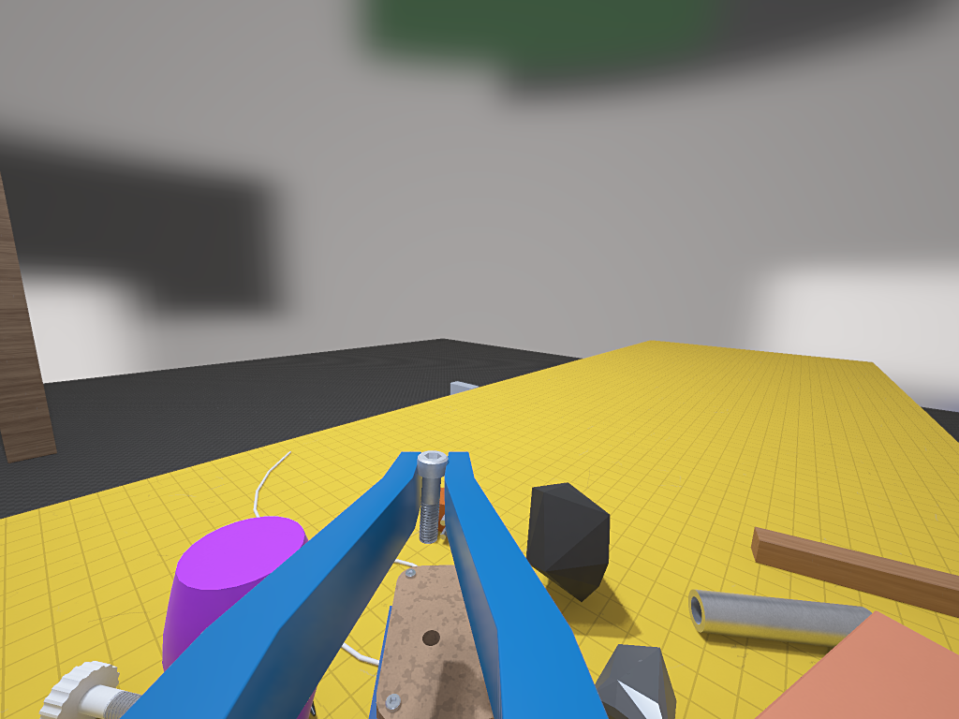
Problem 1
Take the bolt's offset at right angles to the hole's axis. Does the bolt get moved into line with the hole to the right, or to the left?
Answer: right

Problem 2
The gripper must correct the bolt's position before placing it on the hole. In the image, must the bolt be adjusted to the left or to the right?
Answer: To the right

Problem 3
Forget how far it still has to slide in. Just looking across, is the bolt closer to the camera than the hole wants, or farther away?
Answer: closer

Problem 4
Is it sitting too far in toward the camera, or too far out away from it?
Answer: Too far in toward the camera

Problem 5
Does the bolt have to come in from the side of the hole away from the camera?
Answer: No

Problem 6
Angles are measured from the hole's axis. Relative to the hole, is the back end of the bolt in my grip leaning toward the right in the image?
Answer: Yes

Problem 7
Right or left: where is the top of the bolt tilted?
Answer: right

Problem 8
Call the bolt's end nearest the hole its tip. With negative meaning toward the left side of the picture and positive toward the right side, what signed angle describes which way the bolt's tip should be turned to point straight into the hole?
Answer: +2.9°
